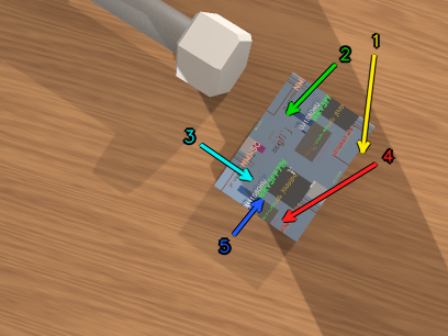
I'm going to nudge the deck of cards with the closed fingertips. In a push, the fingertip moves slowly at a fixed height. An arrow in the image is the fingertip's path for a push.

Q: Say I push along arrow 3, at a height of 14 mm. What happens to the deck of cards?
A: It slides, and turns counterclockwise by about 20° (seen from above).

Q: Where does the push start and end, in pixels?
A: From (201, 145) to (250, 178)
